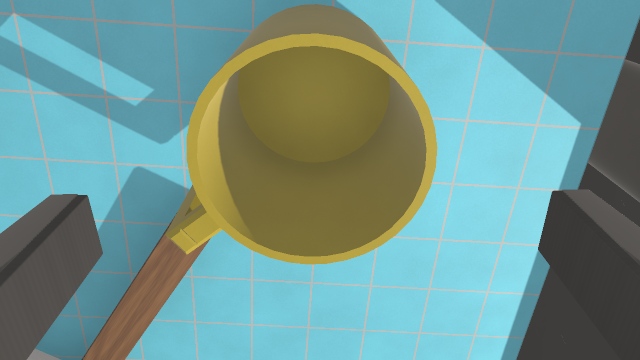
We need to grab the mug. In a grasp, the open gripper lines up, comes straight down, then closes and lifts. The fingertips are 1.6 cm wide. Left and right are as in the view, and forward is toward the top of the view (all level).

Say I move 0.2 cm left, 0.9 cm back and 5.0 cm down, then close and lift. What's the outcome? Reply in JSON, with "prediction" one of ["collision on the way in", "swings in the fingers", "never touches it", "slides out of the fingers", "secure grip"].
{"prediction": "secure grip"}
